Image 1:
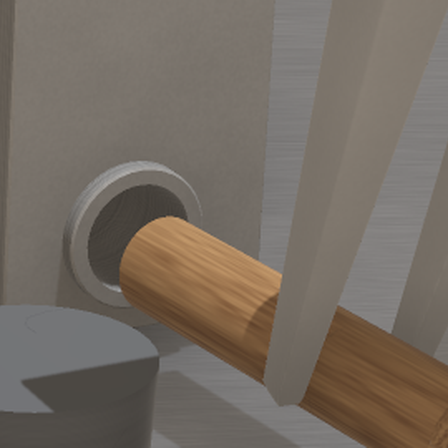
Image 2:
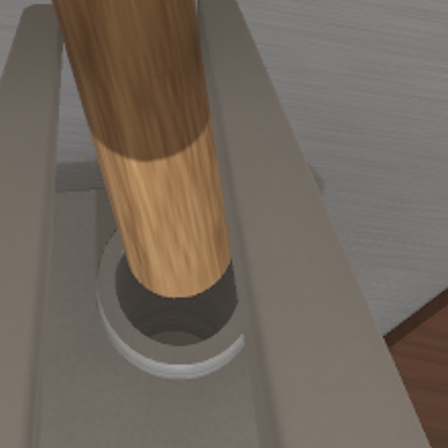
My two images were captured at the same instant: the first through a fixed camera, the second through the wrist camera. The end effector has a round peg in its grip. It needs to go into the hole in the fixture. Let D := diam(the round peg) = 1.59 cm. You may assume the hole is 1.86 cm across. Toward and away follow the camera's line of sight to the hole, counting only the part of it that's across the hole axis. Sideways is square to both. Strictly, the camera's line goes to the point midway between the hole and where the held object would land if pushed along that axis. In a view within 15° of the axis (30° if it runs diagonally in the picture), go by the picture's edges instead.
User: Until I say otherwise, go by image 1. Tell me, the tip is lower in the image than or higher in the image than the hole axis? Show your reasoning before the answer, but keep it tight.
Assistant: Tip at (159, 263), hole at (138, 238)
Gap along the axis ≈ 8.0 mm
Pushed straight in, it lands at (136, 246)
Its miss has a component of 7.3 px toward the bottom of the picture
Scale that way ≈ 6.2 px/mm
Offset = 7.3 / 6.2 = 1.2 mm
Final answer: lower
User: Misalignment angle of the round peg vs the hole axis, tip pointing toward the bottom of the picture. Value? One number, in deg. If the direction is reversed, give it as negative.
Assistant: 5
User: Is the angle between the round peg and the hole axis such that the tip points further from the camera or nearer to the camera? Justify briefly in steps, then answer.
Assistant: Tip at (159, 263)
50 mm back along its center line: (357, 377)
If it were straight, that would be at (319, 385)
The difference has a component of 27.6 px further from the camera
At about 5.25 px/mm, that's 27.6 / 5.25 = 5.3 mm
Its rear end leans asin(5.3 / 50) = 6° that way, so its tip points nearer to the camera
Final answer: nearer
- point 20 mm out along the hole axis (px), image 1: (197, 282)
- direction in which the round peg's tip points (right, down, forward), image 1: [-0.62, -0.21, 0.76]
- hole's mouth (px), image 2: (177, 278)
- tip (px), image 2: (179, 240)
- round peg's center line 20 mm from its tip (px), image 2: (161, 162)
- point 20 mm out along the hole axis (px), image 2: (179, 203)
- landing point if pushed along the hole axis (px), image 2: (178, 269)
